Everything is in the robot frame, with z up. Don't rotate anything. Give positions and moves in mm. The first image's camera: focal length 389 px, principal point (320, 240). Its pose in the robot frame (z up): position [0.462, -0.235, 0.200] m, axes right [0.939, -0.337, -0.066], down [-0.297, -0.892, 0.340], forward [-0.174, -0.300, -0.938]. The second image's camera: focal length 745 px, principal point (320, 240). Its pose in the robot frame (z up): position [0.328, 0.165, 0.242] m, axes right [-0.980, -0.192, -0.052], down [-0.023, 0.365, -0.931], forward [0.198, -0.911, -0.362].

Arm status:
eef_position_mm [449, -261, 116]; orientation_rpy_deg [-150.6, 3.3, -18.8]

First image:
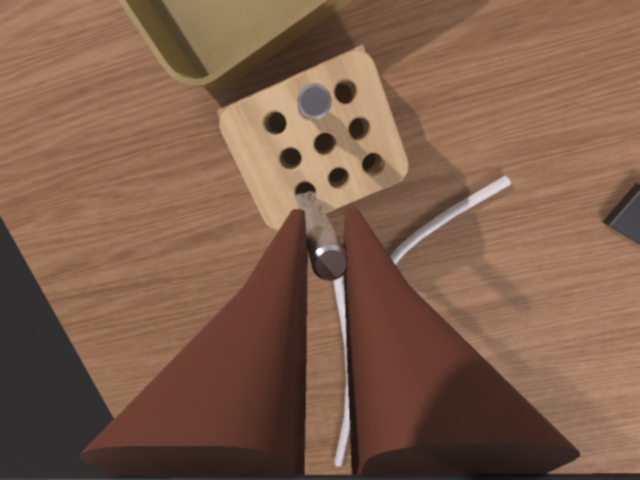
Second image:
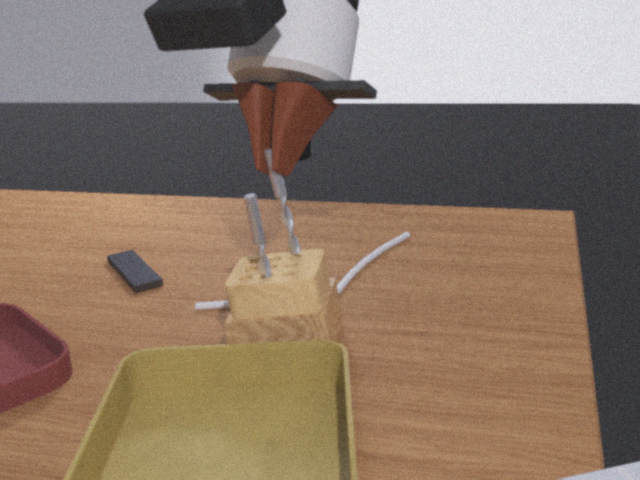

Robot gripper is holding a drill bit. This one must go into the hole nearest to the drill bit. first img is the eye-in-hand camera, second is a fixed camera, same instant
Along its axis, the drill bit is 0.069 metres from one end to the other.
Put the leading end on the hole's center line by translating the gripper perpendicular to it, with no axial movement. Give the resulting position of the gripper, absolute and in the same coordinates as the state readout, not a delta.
[449, -260, 116]

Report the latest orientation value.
[-150.6, 3.3, -18.8]
